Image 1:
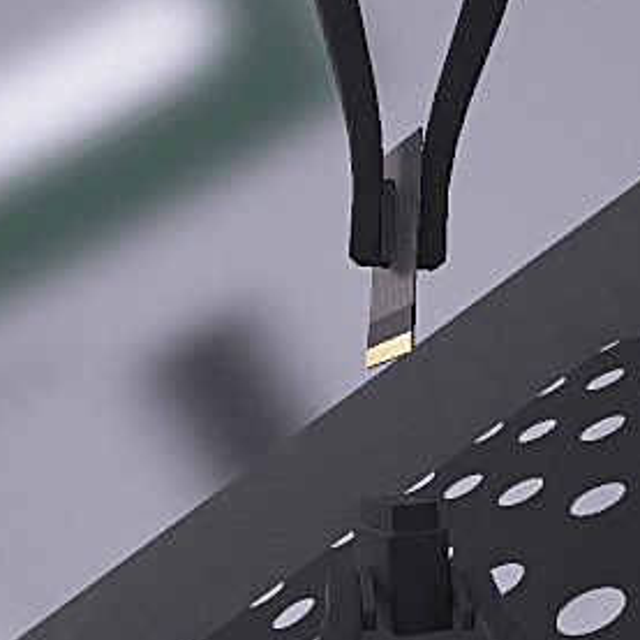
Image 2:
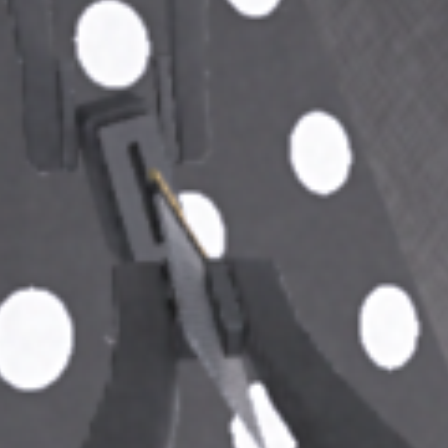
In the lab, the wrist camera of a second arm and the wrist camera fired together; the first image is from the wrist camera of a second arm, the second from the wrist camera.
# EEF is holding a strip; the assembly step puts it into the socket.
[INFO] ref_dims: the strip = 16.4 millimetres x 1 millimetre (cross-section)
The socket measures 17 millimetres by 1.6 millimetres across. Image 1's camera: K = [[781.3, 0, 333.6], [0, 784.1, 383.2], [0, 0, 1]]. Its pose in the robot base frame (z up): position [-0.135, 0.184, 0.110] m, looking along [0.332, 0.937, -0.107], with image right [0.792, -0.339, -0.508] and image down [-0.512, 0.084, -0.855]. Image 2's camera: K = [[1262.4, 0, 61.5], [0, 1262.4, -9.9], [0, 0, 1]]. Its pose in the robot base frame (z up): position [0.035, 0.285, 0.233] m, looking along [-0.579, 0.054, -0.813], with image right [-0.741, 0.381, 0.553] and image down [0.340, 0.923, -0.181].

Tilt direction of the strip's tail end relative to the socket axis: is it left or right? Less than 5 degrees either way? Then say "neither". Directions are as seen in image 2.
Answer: Left
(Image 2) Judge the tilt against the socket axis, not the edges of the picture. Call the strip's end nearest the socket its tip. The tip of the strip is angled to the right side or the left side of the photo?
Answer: It is angled to the right side.
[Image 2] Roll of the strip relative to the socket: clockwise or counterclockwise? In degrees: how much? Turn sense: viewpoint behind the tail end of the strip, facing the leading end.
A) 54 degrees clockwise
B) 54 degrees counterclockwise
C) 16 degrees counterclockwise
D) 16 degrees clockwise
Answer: C
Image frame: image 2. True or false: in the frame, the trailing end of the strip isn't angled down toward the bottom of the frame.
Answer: False
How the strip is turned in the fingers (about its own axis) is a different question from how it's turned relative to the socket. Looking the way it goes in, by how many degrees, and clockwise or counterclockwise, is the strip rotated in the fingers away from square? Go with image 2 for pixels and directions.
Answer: It's rotated 30° counterclockwise away from square.
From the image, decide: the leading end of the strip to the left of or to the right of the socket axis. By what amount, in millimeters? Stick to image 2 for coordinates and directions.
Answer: Left, 0.5 mm
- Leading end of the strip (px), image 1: (389, 360)
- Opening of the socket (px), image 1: (395, 499)
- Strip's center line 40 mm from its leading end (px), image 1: (398, 184)
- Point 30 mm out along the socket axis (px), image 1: (385, 353)
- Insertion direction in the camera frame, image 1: [0.06, 1.00, -0.07]
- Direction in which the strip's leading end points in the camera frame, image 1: [-0.07, 0.97, -0.25]
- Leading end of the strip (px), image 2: (180, 216)
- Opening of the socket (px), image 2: (146, 193)
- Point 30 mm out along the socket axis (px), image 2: (186, 229)
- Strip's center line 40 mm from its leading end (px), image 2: (216, 351)
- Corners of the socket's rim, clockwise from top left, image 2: (127, 145), (136, 142), (164, 241), (155, 244)
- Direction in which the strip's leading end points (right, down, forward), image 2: [-0.01, -0.20, 0.98]
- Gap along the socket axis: 28.5 mm
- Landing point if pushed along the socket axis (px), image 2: (142, 184)
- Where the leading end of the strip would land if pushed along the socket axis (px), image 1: (398, 499)
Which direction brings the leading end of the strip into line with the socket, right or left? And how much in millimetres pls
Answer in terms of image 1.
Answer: Left, 0.6 mm
